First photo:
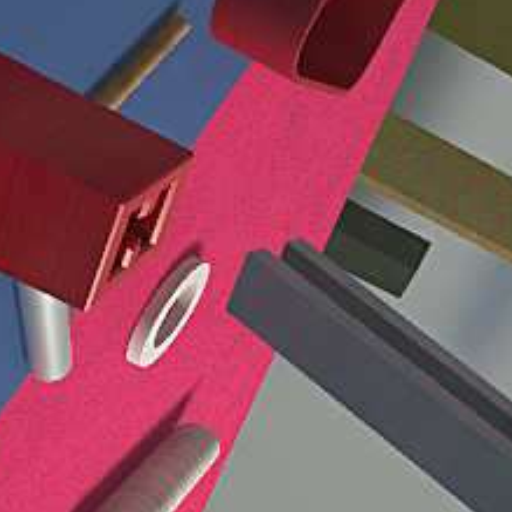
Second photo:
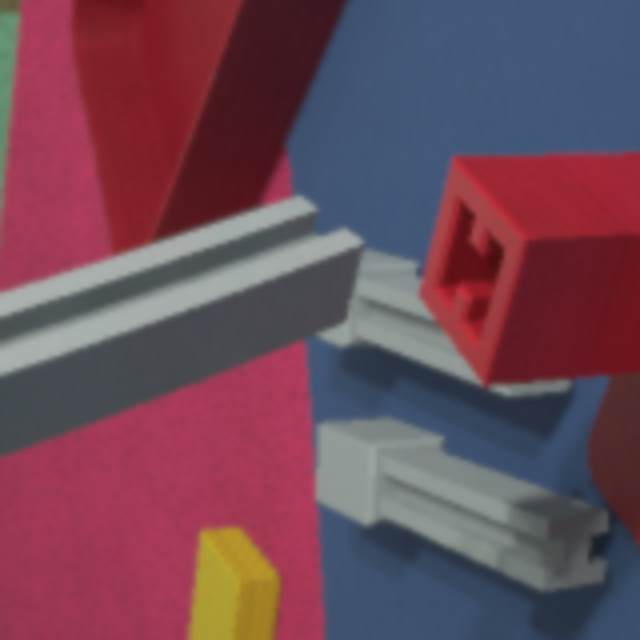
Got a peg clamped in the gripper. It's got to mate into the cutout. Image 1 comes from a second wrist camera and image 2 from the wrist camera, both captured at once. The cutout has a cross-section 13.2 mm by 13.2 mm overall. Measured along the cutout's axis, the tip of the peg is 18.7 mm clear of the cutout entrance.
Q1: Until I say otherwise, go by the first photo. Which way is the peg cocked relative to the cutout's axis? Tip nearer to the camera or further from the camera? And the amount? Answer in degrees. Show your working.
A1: If it were straight, the peg would be seen about 81° from end-on
It's seen about 61° from end-on
Its tail end leans 81 - 61 = 20° nearer to the camera, so its tip points further from the camera
Answer: 20° further

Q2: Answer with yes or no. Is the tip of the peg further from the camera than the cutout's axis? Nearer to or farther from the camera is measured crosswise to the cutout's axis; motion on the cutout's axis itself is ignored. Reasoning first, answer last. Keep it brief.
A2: The first photo: tip at (263, 272), cutout at (143, 230)
The second photo: tip at (323, 258), cutout at (467, 270)
Let g be the gap along the axis, d the offset away from the first photo's camera, and s the offset downward in the first photo
s ≈ -2.5 mm
In the first photo it looks 18.9 mm out along the axis: 0.96 g + 0.26 d = 18.9
In the second photo it looks -2.3 mm across the axis (down is positive): -0.94 d - 0.35 s = -2.3
Solving: g = 18.8 mm, d = 3.4 mm
Answer: yes
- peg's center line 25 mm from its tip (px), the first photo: (373, 359)
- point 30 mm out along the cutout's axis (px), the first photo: (317, 316)
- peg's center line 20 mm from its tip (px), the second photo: (200, 304)
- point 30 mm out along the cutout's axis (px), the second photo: (249, 279)
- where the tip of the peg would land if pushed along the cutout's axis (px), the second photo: (453, 253)
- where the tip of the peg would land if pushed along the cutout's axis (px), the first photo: (157, 219)

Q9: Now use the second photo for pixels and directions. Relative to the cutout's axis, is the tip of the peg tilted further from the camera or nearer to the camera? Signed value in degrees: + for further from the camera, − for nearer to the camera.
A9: 18

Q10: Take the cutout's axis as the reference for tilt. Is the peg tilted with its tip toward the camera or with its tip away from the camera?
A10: It's tilted 18° with its tip away from the camera.
